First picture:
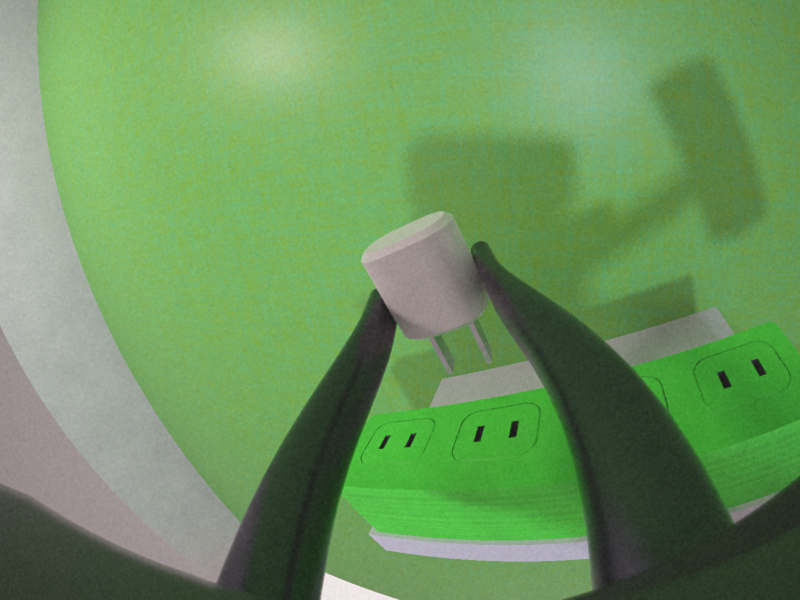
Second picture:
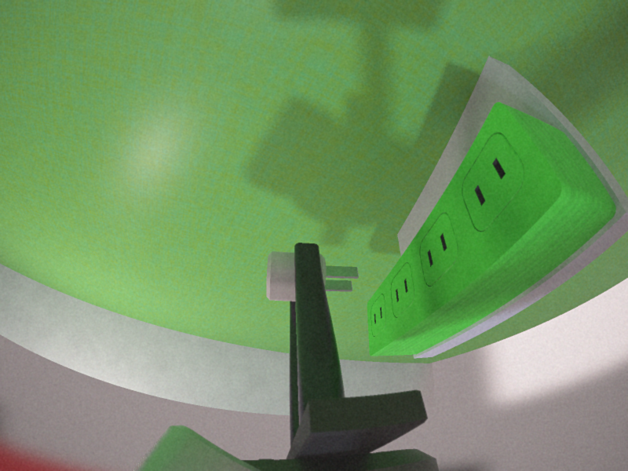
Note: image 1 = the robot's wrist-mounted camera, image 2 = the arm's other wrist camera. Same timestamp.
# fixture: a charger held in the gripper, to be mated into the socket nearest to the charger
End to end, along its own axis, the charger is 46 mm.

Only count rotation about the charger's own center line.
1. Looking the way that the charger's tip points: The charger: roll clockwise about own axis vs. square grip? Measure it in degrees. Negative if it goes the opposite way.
+9
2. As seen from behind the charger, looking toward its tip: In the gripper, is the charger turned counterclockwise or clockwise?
Clockwise
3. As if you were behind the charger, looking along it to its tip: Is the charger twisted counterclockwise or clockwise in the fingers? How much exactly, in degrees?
Clockwise, 9°
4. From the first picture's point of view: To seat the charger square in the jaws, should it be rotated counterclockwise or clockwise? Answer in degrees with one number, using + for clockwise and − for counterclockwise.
-9
